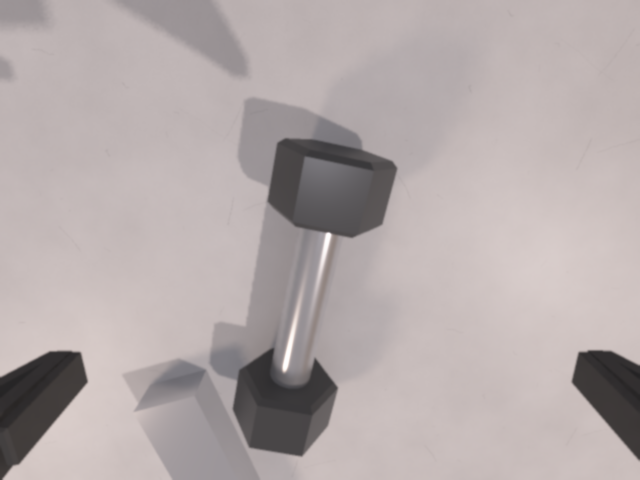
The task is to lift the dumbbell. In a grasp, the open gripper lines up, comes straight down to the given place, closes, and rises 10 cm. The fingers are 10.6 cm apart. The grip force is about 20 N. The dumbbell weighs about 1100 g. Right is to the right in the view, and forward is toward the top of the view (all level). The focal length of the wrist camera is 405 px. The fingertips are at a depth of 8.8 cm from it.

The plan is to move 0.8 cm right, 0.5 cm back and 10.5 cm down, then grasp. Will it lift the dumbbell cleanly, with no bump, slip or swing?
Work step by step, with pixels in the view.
Open fingertips: (231, 235) and (458, 234)
Their height above the table: 5.1 cm
Way in: clear.
The fingers overlap it by 0.2 cm from their tips.
They meet a corner or a slope.
That's too steep for friction to hold.
Answer: No
